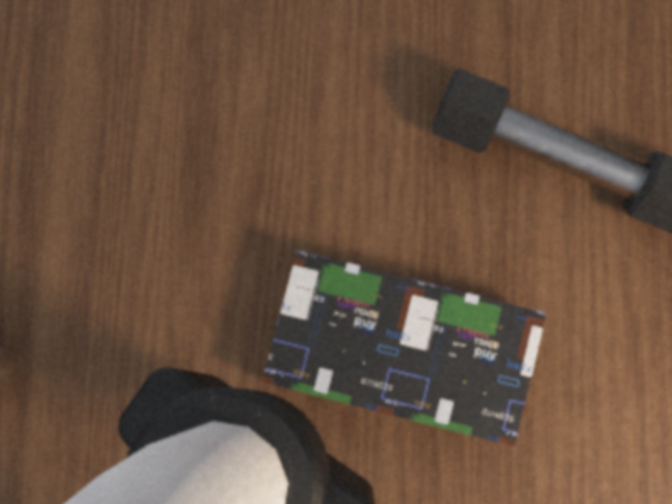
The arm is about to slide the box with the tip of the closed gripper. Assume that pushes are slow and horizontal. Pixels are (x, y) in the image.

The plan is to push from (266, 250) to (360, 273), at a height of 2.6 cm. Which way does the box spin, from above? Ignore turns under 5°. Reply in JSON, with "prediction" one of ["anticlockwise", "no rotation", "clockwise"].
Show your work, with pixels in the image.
In the image, it goes mostly right.
The center of mass is at (402, 349).
The push's line passes above the center of mass.
Pushing right, above the center of mass, turns it clockwise.
Answer: {"prediction": "clockwise"}
